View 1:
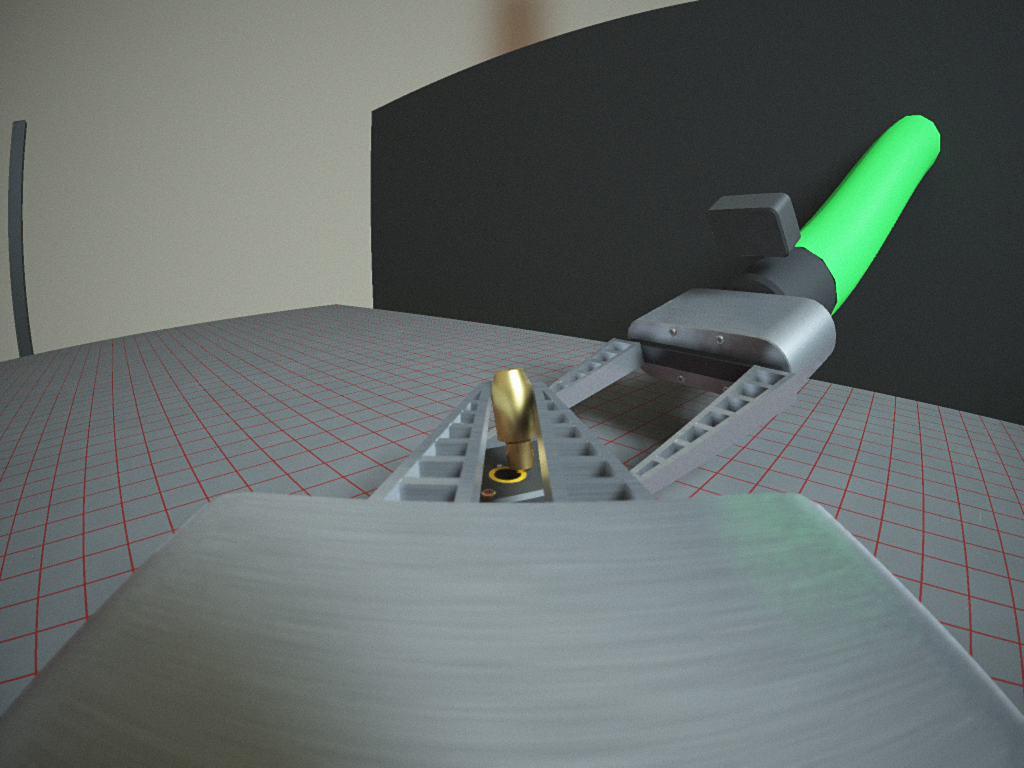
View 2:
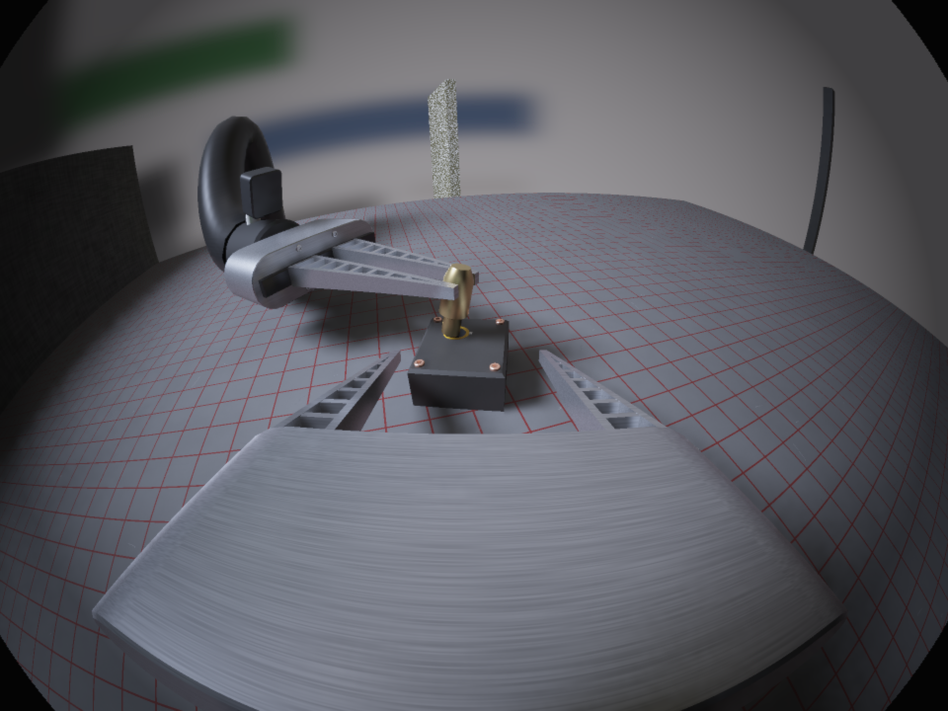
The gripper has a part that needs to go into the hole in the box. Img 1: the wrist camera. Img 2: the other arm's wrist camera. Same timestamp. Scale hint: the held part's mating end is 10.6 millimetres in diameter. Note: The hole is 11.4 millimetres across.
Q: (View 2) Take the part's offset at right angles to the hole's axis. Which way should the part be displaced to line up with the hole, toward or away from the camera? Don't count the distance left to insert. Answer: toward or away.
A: away

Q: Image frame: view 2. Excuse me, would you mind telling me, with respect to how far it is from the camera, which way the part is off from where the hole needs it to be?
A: Too near the camera

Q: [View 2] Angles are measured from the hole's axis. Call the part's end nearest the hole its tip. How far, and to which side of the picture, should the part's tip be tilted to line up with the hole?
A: 12° to the right

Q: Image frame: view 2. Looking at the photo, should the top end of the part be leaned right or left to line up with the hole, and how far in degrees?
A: Left, 12°

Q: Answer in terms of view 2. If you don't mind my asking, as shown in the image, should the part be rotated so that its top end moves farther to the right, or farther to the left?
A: Its top end should move 12° farther to the left.

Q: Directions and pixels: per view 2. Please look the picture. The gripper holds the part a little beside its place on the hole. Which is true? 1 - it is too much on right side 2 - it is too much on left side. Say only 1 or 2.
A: 2

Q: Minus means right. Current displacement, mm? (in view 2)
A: 4 mm
